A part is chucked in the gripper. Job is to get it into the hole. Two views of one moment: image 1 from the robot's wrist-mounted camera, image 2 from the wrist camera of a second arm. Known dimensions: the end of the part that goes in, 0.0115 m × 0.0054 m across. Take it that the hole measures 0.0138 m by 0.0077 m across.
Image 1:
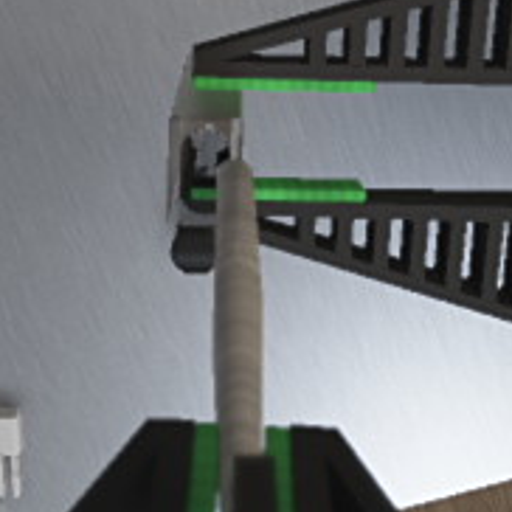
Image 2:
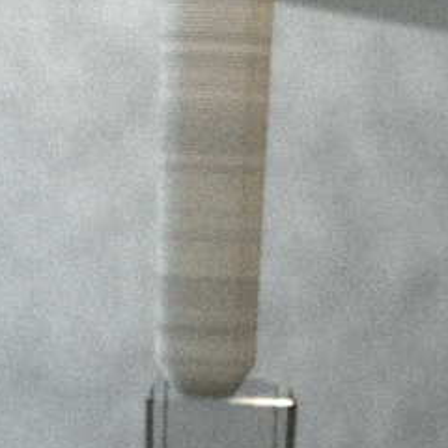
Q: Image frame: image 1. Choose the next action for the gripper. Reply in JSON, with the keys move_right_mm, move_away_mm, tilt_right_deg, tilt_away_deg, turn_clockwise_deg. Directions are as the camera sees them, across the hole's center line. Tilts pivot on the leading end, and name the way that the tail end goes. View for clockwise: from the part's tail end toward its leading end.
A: {"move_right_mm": -4.7, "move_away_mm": -1.9, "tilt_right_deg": -1, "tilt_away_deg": 0, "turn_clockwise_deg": 0}
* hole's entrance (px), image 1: (204, 172)
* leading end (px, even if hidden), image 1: (234, 186)
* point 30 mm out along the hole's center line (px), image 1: (196, 241)
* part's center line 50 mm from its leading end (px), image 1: (237, 325)
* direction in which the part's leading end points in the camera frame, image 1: [0.01, -0.28, 0.96]
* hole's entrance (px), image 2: (221, 385)
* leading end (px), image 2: (203, 394)
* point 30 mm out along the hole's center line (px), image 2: (232, 128)
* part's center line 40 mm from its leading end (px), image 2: (216, 20)
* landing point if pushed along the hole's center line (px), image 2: (203, 395)
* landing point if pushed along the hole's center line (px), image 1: (234, 186)
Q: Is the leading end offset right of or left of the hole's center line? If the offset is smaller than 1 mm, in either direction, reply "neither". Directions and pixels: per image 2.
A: left
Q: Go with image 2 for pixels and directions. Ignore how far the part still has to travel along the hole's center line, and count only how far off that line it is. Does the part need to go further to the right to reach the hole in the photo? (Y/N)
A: Y
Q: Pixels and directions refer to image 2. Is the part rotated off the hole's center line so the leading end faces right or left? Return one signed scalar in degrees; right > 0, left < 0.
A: 0
